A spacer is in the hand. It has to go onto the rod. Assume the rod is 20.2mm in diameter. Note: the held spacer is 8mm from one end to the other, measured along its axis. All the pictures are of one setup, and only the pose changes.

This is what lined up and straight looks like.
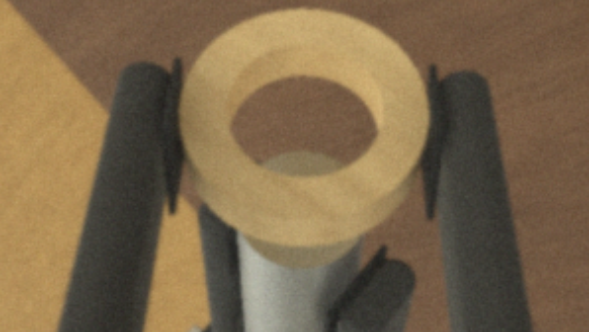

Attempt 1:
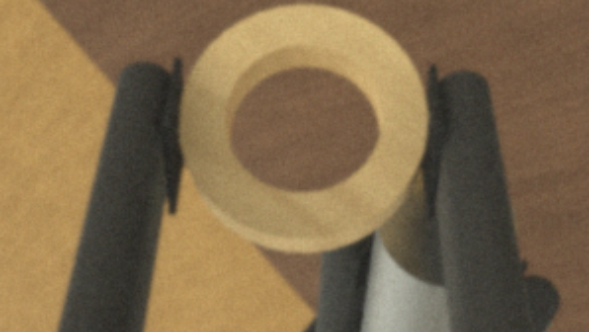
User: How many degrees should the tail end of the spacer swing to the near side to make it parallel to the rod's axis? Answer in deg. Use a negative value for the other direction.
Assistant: -12.1

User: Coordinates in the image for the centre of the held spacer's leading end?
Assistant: (305,135)

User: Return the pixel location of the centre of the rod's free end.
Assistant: (447,222)

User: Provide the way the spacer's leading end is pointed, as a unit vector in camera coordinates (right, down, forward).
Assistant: [-0.02, 0.40, 0.92]

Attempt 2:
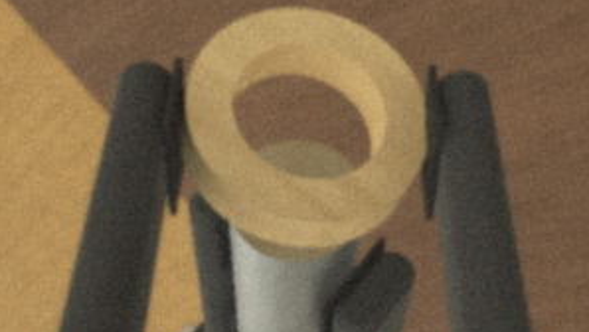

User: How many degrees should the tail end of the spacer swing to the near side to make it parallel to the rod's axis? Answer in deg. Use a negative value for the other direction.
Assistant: -0.6

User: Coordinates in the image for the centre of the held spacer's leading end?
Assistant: (298,137)

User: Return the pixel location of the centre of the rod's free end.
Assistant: (296,198)

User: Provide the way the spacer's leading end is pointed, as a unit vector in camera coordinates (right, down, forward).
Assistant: [-0.26, 0.55, 0.79]

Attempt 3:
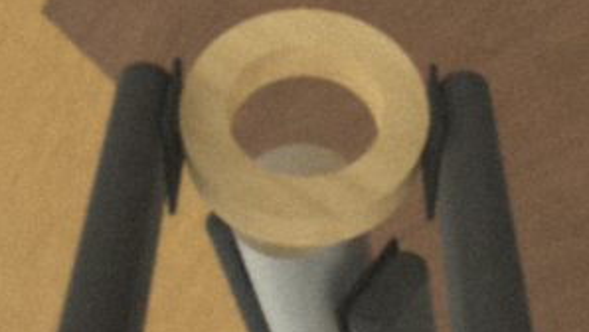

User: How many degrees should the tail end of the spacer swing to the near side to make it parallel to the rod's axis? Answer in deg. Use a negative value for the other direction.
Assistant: -6.7

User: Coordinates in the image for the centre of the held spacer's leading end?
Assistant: (304,138)

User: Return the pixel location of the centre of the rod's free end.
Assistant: (294,199)

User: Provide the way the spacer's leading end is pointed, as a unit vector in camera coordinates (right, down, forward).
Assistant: [-0.06, 0.58, 0.81]
